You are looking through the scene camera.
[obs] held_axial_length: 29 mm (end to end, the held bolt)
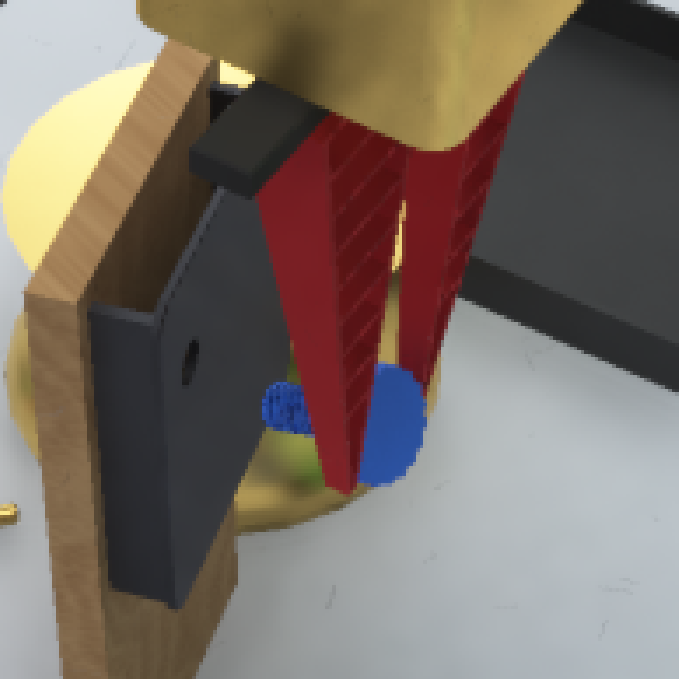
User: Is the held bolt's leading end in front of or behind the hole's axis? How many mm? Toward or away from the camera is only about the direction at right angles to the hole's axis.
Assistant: Can't tell exactly from this view: somewhere between 1.0 mm in front and 11.0 mm behind. A closer look or another angle would help.

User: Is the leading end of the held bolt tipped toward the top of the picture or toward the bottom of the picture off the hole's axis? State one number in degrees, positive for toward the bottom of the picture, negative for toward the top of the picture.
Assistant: +2

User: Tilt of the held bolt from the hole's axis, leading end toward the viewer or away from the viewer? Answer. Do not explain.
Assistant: Away

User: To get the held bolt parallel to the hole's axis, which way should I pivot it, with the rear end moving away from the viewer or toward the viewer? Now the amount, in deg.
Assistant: Away, 28°
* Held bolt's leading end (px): (277, 405)
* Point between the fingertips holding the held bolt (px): (376, 441)
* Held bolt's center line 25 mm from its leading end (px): (371, 422)
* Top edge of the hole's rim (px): (196, 337)
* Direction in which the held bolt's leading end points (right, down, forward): [-0.75, -0.14, 0.65]
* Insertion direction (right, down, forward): [-0.95, -0.21, 0.21]
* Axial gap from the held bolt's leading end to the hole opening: 18.6 mm
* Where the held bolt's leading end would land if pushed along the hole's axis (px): (189, 385)
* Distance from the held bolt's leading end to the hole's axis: 5.7 mm
